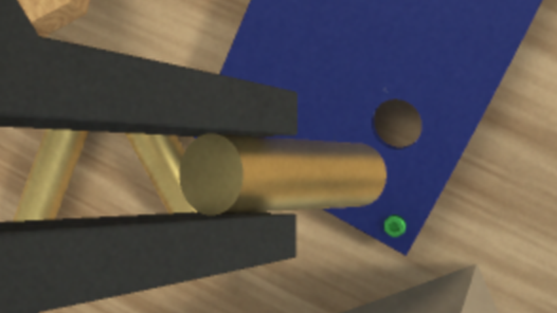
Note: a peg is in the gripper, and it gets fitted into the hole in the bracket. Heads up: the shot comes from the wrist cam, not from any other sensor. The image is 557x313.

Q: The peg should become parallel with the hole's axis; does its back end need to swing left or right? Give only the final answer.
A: Right
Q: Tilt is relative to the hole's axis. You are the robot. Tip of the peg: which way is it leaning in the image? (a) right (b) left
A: a
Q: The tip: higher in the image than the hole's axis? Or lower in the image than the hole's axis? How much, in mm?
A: Lower, 0.5 mm
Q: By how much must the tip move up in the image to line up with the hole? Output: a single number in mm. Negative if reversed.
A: +0.5
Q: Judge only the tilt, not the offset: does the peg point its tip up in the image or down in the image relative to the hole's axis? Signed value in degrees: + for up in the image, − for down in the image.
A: -13
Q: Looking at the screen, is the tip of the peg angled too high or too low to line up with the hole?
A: Too low
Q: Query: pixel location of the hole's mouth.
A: [396, 124]
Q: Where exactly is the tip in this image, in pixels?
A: [358, 174]
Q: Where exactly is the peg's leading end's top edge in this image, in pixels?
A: [362, 143]
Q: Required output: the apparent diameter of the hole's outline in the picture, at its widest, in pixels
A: 52 px
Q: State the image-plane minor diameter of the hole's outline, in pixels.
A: 49 px
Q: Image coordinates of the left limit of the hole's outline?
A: [371, 122]
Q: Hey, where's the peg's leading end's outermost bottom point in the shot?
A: [353, 205]
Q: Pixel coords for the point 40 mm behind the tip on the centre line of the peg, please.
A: [214, 174]
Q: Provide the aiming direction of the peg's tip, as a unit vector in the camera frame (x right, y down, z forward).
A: [0.59, -0.01, 0.81]
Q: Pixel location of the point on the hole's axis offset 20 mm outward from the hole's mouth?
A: [376, 145]
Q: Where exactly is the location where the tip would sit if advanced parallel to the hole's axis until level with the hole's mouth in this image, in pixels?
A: [401, 127]
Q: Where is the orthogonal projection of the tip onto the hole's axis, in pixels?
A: [352, 171]
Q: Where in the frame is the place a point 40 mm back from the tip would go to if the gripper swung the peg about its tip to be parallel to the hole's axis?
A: [285, 254]
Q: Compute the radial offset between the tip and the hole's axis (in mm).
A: 1.2 mm
